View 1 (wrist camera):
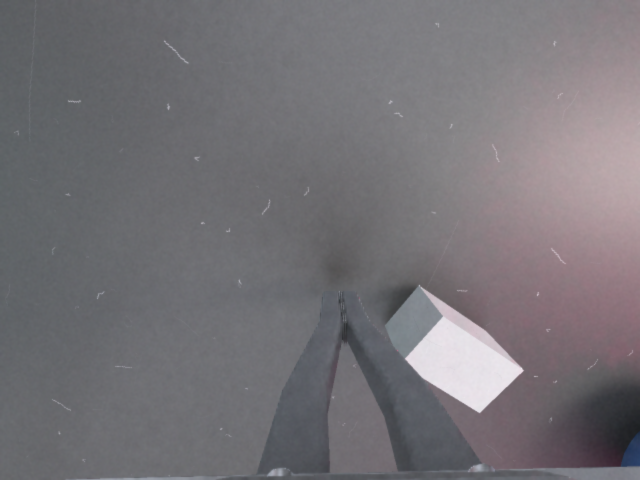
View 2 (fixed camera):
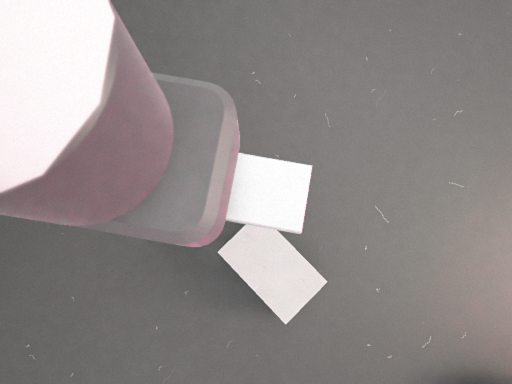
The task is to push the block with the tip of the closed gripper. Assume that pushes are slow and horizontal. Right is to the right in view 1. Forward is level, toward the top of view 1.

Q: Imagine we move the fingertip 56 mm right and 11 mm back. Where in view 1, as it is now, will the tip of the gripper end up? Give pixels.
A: (451, 319)

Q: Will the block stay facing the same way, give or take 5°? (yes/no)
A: no
